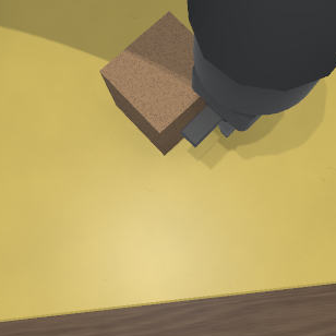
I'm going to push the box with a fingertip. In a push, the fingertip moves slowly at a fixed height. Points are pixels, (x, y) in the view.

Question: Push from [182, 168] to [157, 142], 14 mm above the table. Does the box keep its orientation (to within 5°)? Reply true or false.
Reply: false
